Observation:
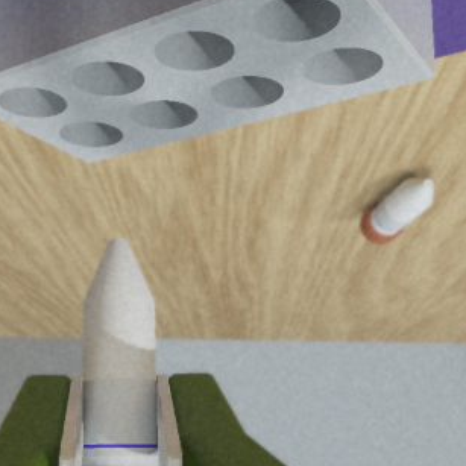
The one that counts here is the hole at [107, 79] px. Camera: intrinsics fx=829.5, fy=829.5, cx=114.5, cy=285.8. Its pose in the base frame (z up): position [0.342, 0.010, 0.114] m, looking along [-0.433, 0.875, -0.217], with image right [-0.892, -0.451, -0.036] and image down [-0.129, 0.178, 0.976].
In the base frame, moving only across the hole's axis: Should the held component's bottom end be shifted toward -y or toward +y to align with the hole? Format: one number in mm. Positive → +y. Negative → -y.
8
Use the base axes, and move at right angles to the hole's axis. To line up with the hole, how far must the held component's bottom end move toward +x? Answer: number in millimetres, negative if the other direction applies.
0
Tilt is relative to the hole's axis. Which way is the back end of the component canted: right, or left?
It's canted right.
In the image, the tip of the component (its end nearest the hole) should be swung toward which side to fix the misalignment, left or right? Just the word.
right
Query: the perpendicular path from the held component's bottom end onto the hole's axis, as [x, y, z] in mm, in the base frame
[-0.1, 7.8, 0.0]
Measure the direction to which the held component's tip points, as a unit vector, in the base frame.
[0.05, 0.01, -1.00]
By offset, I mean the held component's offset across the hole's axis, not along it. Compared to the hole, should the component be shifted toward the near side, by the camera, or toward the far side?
Toward the far side, 7 mm.
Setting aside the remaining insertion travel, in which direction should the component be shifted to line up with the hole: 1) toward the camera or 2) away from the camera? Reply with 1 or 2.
2
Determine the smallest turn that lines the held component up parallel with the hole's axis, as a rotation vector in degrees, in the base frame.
[-1, 3, 0]
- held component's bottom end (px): [117, 240]
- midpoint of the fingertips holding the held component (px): [120, 405]
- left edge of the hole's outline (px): [69, 77]
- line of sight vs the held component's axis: 74.9°
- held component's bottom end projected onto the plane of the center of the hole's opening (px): [124, 63]
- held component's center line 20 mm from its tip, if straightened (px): [113, 346]
